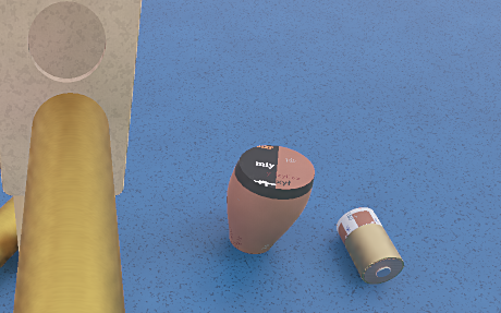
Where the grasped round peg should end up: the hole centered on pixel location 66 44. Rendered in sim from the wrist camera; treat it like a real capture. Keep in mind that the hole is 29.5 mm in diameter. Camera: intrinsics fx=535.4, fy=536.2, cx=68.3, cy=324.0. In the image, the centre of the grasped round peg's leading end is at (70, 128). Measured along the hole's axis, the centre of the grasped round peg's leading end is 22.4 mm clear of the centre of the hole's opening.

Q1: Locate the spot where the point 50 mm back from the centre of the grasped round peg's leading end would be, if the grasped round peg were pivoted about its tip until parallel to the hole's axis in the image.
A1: (70, 213)
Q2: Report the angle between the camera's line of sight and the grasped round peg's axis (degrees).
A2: 28°
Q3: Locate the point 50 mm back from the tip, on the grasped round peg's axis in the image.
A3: (69, 207)
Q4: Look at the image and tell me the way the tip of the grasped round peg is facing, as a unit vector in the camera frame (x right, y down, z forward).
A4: [0.01, -0.75, 0.66]
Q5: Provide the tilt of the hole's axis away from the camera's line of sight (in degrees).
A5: 24°
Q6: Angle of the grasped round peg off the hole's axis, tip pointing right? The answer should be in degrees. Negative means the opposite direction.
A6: 0
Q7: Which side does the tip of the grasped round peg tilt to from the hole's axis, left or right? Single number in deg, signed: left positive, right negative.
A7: 0
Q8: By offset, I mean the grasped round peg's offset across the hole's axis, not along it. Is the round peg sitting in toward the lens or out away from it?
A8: out
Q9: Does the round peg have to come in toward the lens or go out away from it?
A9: in
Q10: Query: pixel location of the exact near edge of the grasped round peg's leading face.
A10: (70, 95)
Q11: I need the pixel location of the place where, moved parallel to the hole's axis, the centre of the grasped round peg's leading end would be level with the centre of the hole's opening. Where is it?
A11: (70, 97)
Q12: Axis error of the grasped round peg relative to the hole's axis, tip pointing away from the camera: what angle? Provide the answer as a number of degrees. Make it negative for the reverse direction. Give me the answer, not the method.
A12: 3
